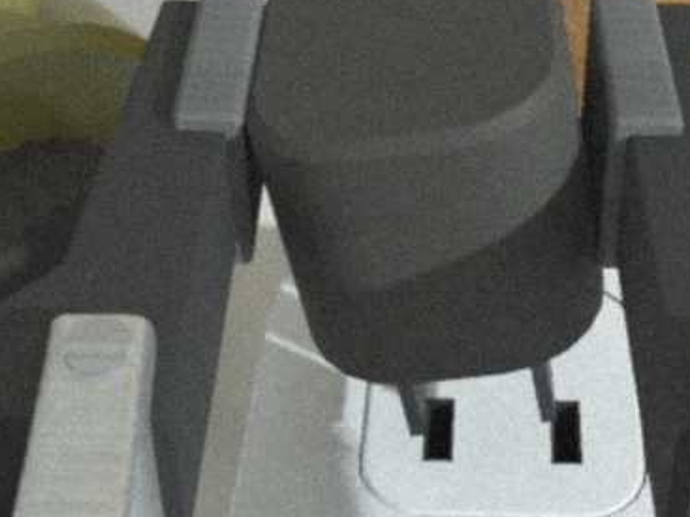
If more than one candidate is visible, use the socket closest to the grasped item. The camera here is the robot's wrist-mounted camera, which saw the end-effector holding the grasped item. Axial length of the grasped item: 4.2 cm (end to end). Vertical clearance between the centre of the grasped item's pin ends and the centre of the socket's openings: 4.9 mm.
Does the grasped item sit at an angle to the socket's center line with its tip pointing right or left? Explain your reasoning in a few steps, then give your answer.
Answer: Tip at (481, 365)
30 mm back along its center line: (429, 135)
If it were straight, that would be at (471, 134)
The difference has a component of 43.1 px left
At about 11.08 px/mm, that's 43.1 / 11.08 = 3.9 mm
Its top leans asin(3.9 / 30) = 7° that way, so its tip points right
Final answer: Right
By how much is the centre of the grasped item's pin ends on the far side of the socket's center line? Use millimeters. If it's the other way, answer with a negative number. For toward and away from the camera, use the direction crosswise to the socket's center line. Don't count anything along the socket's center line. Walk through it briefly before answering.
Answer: Tip at (481, 365), socket at (502, 389)
Gap along the axis ≈ 4.9 mm
Pushed straight in, it lands at (482, 399)
Its miss has a component of 8.9 px towards the camera
Scale that way ≈ 7.71 px/mm
Offset = 8.9 / 7.71 = 1.2 mm
Final answer: -1.2
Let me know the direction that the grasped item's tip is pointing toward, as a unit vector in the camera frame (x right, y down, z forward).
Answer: [0.19, 0.84, 0.50]
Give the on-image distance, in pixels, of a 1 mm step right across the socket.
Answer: 9.7
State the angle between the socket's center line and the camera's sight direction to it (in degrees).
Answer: 41°
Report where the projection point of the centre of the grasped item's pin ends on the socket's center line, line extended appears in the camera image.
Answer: (501, 356)
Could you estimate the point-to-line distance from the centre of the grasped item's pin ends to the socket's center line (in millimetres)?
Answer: 2.3 mm
